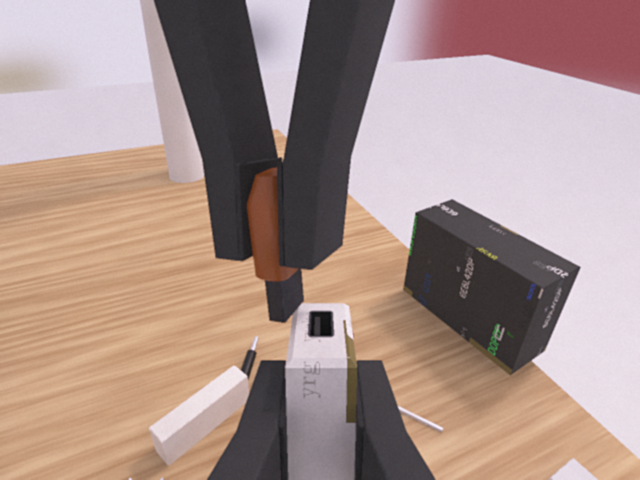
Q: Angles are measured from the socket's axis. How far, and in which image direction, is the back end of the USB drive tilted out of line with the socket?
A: 3.7° to the left
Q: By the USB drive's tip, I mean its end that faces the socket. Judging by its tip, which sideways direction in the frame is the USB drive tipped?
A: Right
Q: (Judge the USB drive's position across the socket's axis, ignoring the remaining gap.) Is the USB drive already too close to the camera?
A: No
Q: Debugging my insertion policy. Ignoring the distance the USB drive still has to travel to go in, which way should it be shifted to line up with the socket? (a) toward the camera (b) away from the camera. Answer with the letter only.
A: a
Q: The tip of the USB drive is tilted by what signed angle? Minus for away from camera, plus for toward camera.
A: -2.4°
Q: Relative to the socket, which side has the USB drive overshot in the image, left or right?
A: Left
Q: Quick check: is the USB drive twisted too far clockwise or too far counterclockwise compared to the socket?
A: clockwise
